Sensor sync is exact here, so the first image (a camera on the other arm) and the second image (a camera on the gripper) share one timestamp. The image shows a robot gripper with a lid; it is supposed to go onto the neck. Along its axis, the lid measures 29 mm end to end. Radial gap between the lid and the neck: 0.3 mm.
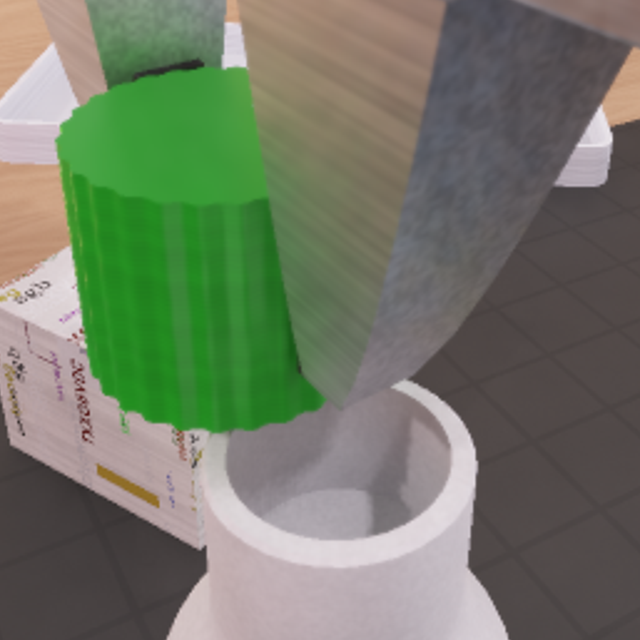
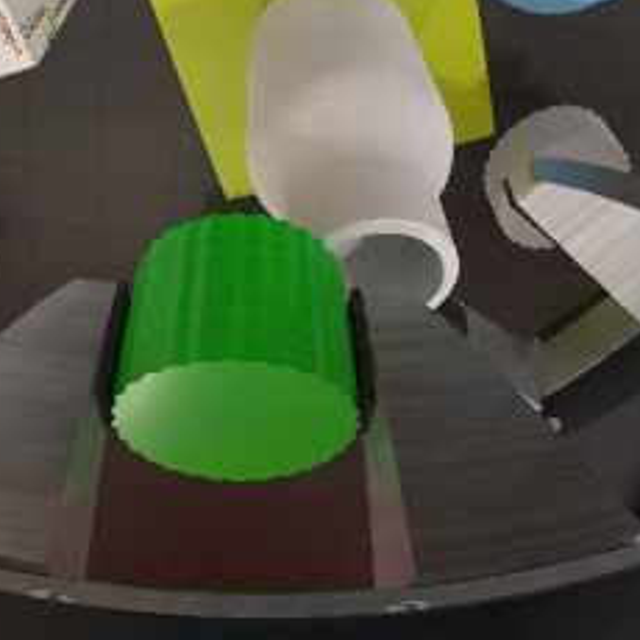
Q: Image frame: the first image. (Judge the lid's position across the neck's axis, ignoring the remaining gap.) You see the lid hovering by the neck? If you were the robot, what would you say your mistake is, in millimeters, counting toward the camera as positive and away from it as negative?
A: -20.4 mm
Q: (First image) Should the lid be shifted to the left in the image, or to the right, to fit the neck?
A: It should be shifted to the right.
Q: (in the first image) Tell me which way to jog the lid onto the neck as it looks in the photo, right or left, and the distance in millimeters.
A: Right, 12.0 millimeters
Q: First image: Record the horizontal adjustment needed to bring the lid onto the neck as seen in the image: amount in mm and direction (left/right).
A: 12.0 mm right
